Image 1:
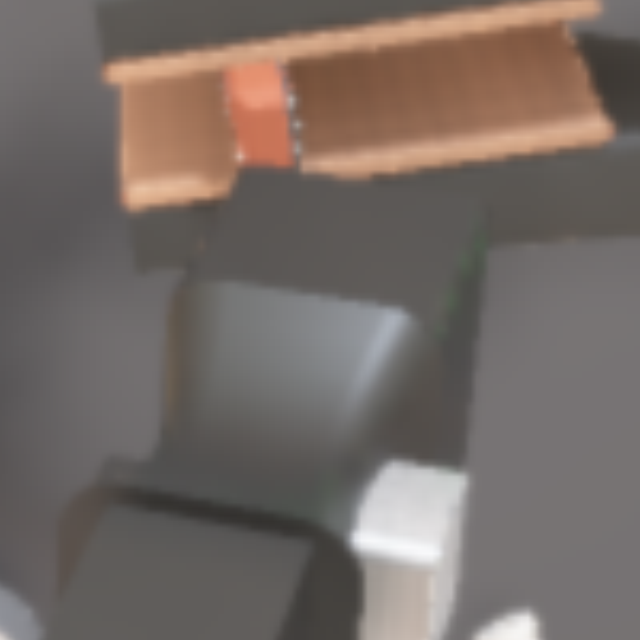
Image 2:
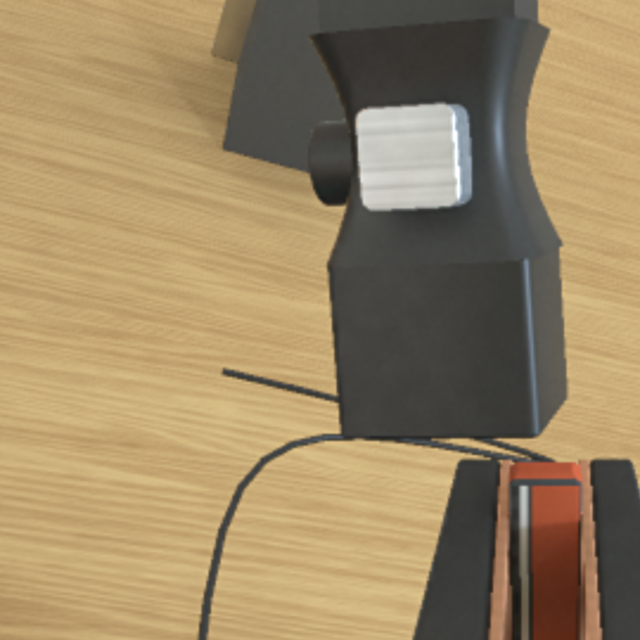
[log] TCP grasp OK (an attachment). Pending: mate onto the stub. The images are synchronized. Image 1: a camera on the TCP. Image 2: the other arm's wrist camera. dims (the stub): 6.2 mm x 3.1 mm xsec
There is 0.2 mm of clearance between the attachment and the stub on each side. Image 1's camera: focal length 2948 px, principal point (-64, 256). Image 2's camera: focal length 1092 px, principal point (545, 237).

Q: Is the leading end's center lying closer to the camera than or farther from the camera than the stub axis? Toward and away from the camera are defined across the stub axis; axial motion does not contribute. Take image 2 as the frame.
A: closer
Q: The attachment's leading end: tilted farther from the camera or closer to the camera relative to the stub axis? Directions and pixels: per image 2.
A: closer
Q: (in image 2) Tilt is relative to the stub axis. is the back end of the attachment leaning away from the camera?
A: yes
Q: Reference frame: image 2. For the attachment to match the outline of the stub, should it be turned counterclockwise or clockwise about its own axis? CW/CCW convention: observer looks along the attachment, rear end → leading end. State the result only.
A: counterclockwise
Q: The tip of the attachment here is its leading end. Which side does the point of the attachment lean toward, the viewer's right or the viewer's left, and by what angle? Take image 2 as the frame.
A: The viewer's right, 2.6°
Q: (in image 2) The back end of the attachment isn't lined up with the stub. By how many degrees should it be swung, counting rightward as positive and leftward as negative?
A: +2.6°
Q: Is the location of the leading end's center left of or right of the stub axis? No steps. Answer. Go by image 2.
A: left
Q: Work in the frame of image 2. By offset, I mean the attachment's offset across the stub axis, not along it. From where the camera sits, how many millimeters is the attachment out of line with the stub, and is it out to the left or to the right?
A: 7 mm, to the left
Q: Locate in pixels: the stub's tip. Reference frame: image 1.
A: (269, 148)
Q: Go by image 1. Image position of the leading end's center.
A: (354, 312)
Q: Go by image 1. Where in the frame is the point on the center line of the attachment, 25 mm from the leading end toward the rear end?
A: (235, 592)
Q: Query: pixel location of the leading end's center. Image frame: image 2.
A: (459, 418)
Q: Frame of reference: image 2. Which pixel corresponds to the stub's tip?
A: (545, 467)
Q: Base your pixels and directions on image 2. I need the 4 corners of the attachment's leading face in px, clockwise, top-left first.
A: (336, 440), (392, 400), (570, 398), (540, 439)
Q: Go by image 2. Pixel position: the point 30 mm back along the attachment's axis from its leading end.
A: (434, 42)
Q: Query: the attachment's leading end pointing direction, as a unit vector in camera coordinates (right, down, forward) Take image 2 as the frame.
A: [0.06, 0.99, 0.08]
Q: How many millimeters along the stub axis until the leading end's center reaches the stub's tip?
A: 7 mm
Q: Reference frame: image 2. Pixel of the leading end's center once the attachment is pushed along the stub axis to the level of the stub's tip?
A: (462, 487)
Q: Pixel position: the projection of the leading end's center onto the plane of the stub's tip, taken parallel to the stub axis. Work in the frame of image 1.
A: (339, 259)
